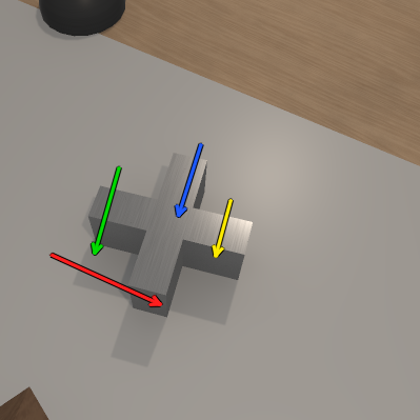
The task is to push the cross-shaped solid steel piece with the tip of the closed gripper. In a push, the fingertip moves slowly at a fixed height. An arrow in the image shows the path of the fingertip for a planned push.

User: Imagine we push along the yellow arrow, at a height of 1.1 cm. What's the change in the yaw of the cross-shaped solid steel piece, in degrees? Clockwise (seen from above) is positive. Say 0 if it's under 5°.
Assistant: 28
